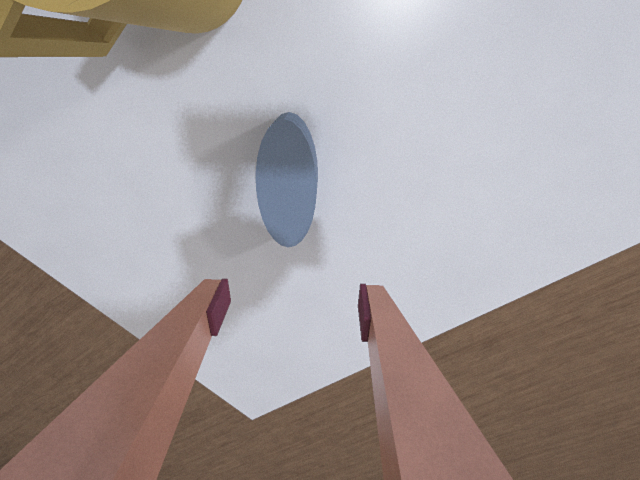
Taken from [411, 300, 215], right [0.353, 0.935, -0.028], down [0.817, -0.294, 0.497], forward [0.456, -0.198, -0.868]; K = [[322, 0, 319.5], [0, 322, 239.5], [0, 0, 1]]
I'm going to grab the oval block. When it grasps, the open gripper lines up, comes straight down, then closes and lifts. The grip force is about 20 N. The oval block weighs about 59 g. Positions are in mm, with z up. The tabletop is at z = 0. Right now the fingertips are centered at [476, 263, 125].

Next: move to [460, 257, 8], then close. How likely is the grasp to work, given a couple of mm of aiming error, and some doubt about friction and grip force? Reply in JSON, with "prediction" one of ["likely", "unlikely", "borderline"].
{"prediction": "borderline"}

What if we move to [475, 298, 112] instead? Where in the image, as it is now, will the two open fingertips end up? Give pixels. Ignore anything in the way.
[320, 244] and [445, 248]

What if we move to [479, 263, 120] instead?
[238, 288] and [360, 293]

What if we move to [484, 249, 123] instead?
[208, 312] and [328, 316]

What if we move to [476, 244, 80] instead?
[220, 243] and [313, 246]

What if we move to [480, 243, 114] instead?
[197, 295] and [310, 299]

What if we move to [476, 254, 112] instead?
[217, 276] and [333, 280]

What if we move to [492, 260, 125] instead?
[242, 324] and [362, 329]
